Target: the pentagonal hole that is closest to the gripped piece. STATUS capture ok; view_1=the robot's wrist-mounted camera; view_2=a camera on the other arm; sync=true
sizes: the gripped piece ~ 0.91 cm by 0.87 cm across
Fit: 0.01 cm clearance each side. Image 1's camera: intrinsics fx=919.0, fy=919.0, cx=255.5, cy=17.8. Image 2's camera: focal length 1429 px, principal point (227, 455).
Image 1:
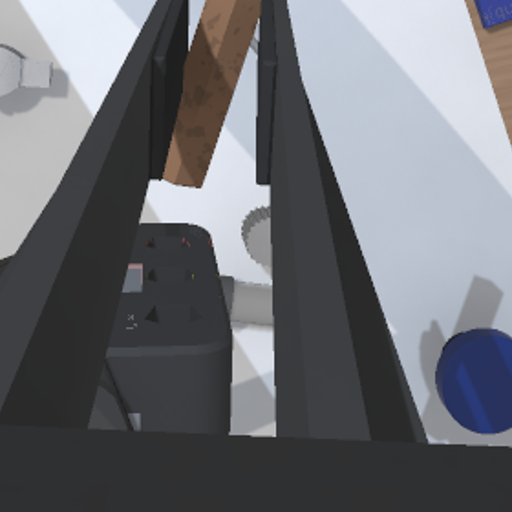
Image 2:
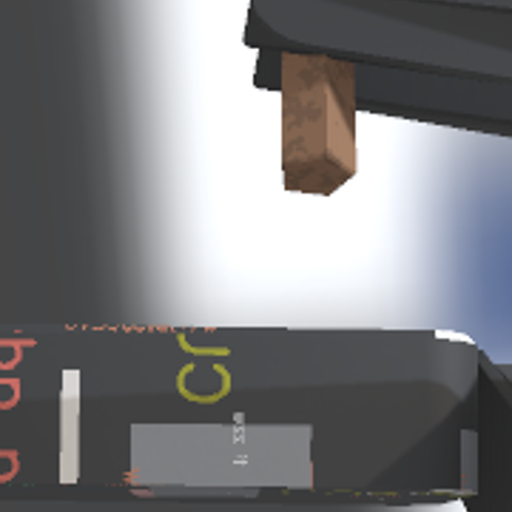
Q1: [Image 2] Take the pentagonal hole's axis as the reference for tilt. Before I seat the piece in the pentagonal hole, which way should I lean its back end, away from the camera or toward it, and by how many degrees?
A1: Toward the camera, by 17 degrees.

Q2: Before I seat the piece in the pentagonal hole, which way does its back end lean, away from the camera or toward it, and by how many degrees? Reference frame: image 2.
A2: Away from the camera, by 17 degrees.

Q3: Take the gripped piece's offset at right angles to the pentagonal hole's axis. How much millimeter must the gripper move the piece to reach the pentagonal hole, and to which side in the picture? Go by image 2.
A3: 3.2 mm to the right
